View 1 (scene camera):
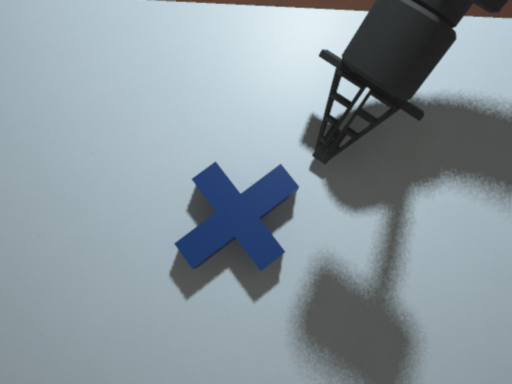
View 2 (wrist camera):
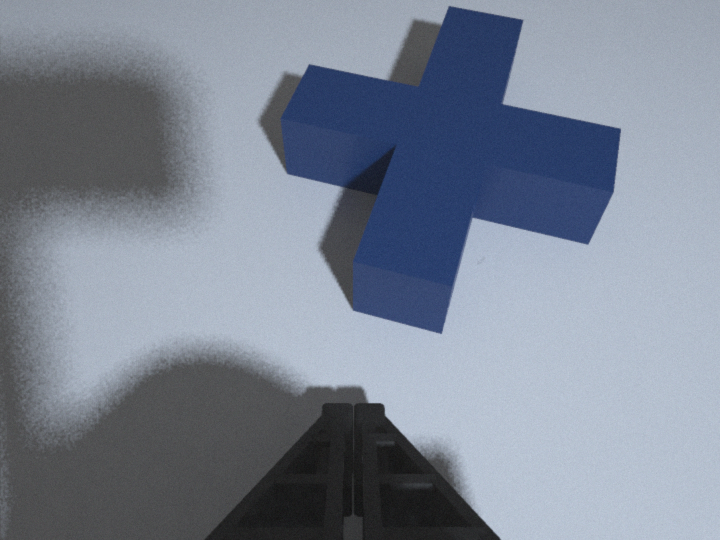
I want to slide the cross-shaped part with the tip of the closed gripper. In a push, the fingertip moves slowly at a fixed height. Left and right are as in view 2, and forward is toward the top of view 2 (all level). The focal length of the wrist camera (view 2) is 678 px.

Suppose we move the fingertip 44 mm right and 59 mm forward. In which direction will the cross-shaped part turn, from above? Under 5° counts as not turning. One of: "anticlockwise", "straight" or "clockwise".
anticlockwise
